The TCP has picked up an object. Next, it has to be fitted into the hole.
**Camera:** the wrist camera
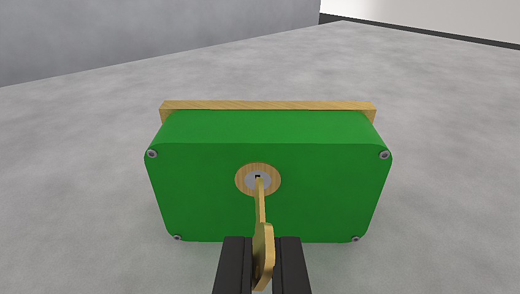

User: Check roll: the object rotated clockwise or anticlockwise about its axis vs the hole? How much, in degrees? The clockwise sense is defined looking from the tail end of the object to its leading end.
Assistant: Clockwise, 17°

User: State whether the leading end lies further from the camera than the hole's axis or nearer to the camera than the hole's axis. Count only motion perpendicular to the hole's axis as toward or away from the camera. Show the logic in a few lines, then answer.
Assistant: Leading end at (258, 178), hole at (257, 180)
Gap along the axis ≈ 5.7 mm
Pushed straight in, it lands at (258, 170)
Its miss has a component of 10.1 px nearer to the camera
Scale that way ≈ 1.55 px/mm
Offset = 10.1 / 1.55 = 6.5 mm
Answer: Nearer

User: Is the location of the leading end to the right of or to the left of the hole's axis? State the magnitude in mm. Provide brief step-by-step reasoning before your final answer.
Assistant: Leading end at (258, 178), hole at (257, 180)
Gap along the axis ≈ 5.7 mm
Pushed straight in, it lands at (258, 170)
Its miss has a component of 0.5 px to the right
Scale that way ≈ 2.07 px/mm
Offset = 0.5 / 2.07 = 0.2 mm
Answer: Right, 0.2 mm

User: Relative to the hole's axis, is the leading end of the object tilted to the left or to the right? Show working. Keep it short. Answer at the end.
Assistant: Leading end at (258, 178)
30 mm back along its center line: (260, 236)
If it were straight, that would be at (256, 234)
The difference has a component of 3.5 px to the right
At about 2.72 px/mm, that's 3.5 / 2.72 = 1.3 mm
Its tail end leans asin(1.3 / 30) = 2° that way, so its leading end points to the left
Answer: Left

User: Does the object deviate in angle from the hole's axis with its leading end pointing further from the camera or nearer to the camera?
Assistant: Nearer

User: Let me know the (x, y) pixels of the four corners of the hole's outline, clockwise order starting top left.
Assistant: (255, 174), (260, 174), (260, 186), (255, 186)

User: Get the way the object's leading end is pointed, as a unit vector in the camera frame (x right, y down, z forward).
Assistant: [-0.03, -0.62, 0.79]

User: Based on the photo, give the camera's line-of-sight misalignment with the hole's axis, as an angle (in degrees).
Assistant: 43°
